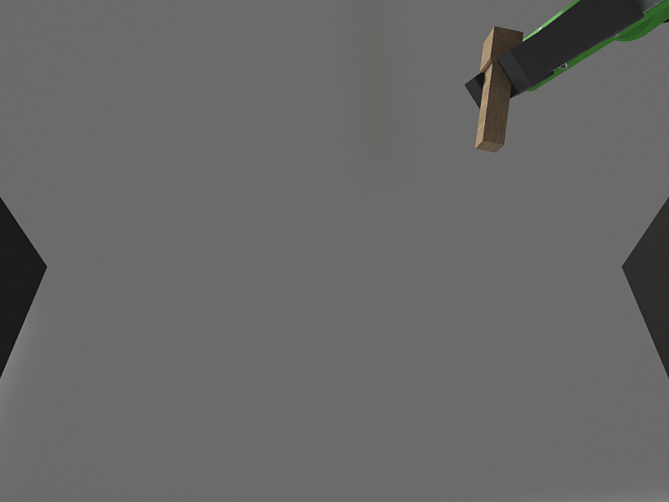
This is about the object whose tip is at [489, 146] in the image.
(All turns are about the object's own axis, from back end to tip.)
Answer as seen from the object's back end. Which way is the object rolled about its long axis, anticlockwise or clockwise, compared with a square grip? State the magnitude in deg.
Clockwise, 16 degrees

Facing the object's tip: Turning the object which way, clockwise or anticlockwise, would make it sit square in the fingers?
Clockwise
